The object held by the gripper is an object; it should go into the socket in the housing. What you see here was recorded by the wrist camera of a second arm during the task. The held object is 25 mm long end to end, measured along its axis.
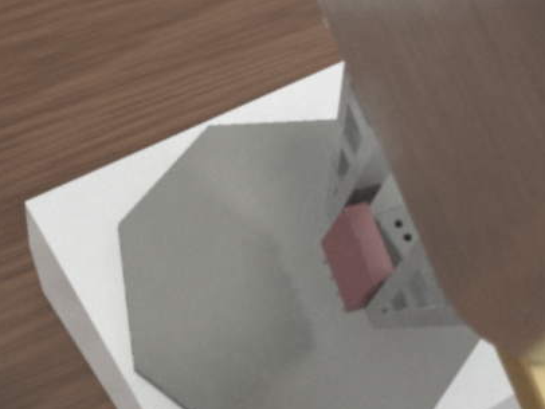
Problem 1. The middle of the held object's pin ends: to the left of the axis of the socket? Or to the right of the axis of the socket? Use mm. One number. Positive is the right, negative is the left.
-17
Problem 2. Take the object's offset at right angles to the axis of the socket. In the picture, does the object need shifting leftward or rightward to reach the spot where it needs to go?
It needs shifting rightward.
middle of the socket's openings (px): (412, 244)
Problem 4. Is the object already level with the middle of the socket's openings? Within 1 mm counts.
yes
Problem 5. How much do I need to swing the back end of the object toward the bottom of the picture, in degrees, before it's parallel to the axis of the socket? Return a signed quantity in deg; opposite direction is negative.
-2
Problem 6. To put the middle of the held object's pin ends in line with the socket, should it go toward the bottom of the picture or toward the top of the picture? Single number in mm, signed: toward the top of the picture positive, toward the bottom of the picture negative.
10
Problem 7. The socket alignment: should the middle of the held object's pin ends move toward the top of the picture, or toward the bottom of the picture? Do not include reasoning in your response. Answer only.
up
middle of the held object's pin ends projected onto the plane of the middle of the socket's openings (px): (334, 286)
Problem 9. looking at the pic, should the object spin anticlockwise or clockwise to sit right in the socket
anticlockwise
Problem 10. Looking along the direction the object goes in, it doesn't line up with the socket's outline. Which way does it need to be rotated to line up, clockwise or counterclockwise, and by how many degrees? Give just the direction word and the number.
counterclockwise 11
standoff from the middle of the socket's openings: 0 mm
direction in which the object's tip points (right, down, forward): [-0.20, 0.31, 0.93]
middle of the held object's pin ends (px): (335, 285)
